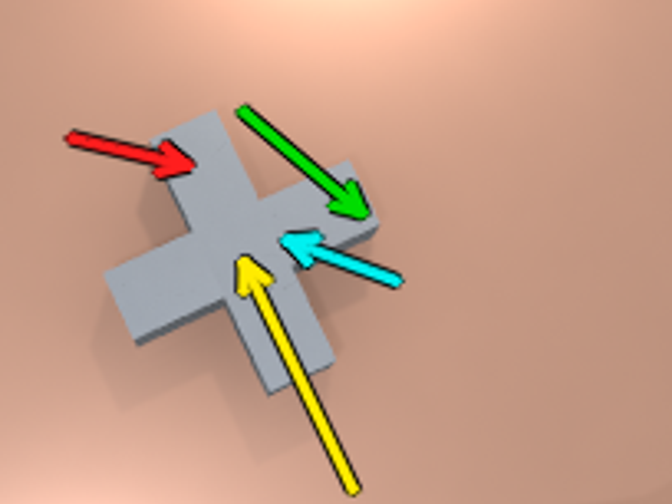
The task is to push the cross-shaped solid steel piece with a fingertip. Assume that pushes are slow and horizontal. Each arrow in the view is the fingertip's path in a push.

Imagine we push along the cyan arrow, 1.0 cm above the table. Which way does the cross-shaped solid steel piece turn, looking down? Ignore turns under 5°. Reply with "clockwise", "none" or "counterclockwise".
counterclockwise
